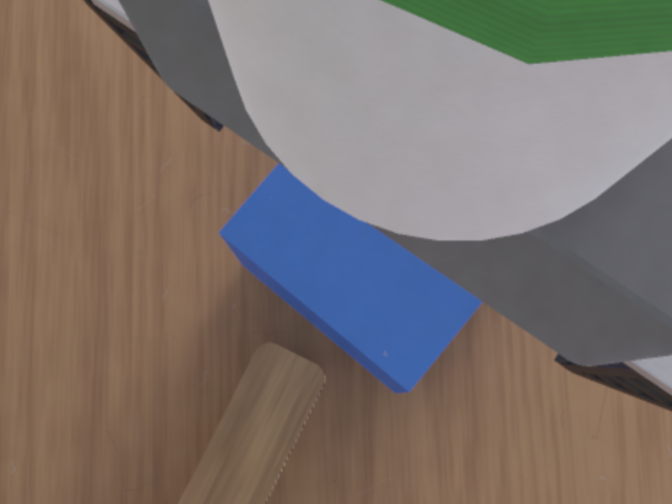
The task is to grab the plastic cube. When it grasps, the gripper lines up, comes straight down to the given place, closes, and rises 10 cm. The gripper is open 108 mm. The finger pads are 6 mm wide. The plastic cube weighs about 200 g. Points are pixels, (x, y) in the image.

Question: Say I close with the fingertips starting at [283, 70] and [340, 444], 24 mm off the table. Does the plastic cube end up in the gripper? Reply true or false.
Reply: false
